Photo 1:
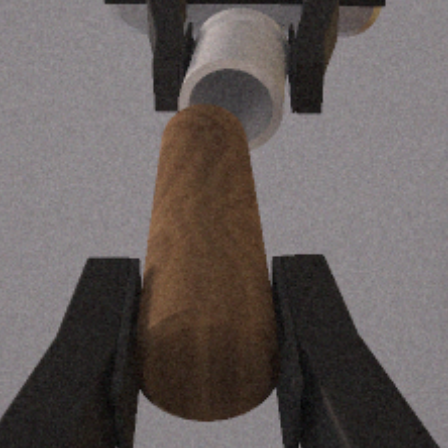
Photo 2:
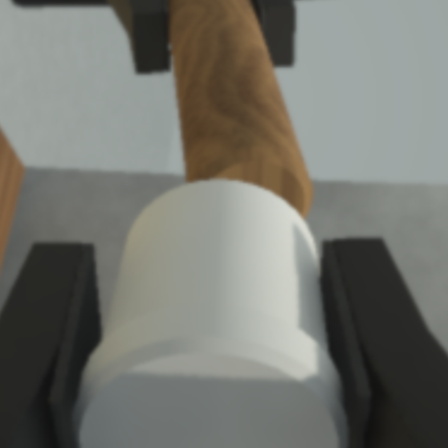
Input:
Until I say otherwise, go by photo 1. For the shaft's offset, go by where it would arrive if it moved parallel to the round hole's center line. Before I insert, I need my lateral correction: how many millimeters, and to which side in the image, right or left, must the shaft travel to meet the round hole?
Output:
5.6 mm, right

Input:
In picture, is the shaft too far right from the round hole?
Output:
No

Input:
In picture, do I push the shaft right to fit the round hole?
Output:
Yes

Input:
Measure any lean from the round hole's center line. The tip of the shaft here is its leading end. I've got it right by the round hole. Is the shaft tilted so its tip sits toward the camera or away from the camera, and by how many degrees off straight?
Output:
Tip away from the camera, 9.2°

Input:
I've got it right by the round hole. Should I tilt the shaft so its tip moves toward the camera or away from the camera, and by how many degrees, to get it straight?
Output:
Tip toward the camera, 9.2°

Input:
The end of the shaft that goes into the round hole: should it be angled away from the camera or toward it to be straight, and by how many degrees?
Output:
Toward the camera, 9.2°

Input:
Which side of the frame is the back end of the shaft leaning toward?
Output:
Right

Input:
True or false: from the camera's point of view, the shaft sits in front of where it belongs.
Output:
False

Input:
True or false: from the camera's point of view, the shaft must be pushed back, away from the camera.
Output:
False
